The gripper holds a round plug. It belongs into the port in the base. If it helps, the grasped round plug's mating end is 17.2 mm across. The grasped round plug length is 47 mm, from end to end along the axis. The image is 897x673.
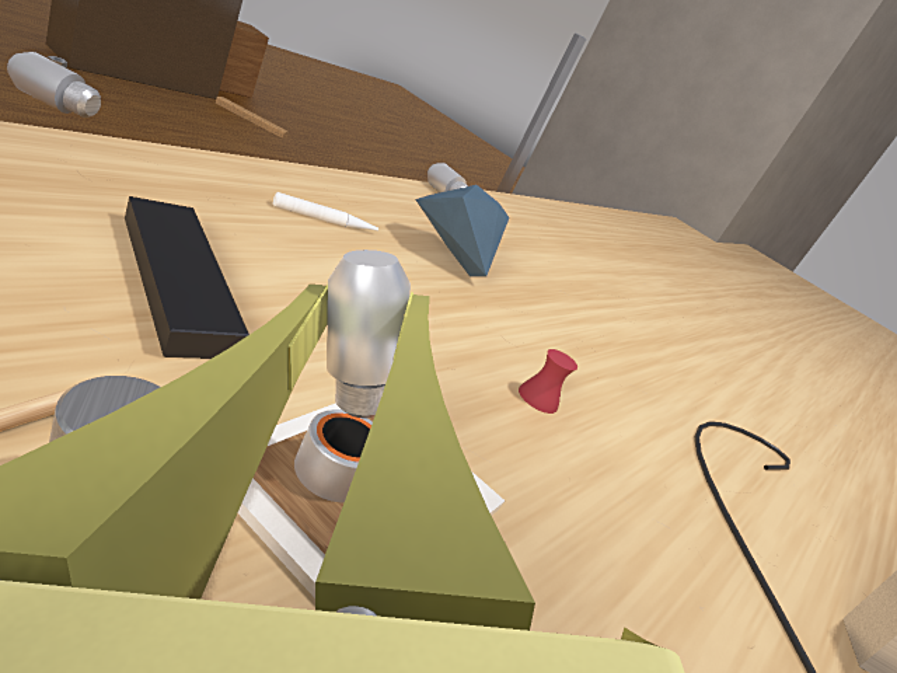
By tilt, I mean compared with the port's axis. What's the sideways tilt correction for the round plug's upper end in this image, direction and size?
Right, 19°
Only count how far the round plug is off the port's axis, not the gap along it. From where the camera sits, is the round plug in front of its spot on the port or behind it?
behind
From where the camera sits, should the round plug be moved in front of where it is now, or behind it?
in front
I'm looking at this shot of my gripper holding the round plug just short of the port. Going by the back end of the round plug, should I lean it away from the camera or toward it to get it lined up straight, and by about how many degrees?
Toward the camera, 2°
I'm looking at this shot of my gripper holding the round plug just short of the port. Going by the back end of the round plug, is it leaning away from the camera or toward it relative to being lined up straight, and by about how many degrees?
Away from the camera, 2°
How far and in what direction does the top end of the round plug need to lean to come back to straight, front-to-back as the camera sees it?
2° toward the camera
